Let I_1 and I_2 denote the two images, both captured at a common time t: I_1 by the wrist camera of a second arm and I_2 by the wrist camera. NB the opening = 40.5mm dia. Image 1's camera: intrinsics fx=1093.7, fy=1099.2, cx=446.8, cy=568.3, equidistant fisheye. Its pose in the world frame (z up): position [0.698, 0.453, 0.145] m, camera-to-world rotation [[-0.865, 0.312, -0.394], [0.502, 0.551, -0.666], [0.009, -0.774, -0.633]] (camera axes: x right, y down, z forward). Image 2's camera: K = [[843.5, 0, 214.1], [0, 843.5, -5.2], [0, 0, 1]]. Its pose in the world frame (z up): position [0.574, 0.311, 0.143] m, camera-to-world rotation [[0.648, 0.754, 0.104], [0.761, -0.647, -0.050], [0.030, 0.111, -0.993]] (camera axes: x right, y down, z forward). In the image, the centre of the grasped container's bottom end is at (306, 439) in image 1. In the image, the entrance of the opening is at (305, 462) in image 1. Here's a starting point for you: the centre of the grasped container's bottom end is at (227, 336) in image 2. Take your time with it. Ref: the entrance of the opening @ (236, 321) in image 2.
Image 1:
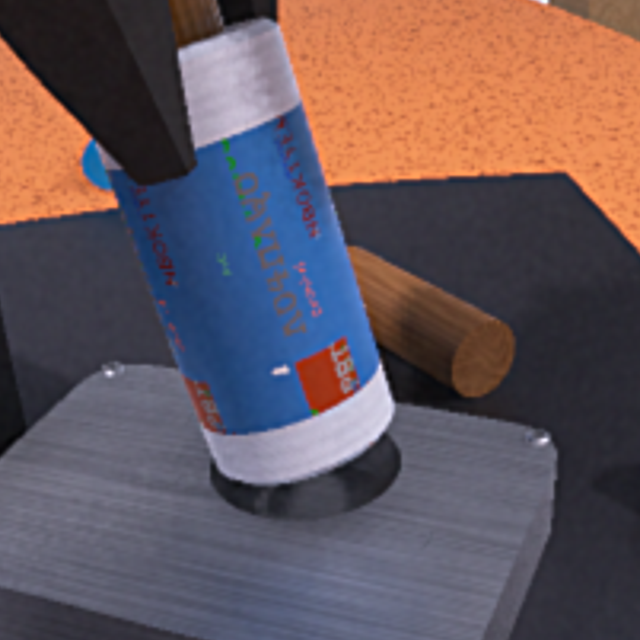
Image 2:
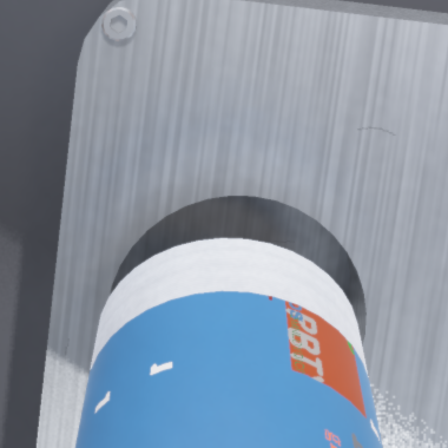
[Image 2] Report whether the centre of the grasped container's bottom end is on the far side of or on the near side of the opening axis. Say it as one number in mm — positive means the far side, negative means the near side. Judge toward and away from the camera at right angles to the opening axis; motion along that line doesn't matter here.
0

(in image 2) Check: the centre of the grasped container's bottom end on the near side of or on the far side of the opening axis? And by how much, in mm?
0 mm

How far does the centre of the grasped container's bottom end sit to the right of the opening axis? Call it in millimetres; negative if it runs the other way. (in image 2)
-2

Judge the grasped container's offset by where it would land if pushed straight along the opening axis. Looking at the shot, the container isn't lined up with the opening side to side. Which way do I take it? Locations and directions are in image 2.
Right

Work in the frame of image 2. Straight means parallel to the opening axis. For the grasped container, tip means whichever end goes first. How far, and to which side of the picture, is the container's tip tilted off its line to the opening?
4° to the right

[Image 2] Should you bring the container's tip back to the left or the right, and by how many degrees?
The left, 4°

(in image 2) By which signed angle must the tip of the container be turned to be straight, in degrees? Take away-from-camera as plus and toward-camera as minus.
+15°

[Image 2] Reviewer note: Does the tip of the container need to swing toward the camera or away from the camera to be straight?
The tip needs to swing 15° away from the camera.
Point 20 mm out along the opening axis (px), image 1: (298, 379)
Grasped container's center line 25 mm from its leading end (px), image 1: (269, 331)
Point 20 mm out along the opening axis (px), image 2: (245, 396)
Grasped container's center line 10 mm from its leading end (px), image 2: (228, 389)
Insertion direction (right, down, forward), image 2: [-0.03, -0.11, 0.99]
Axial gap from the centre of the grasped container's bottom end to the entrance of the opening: 5 mm
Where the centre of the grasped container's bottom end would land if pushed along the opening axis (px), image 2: (226, 320)
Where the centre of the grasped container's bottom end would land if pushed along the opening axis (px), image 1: (308, 458)
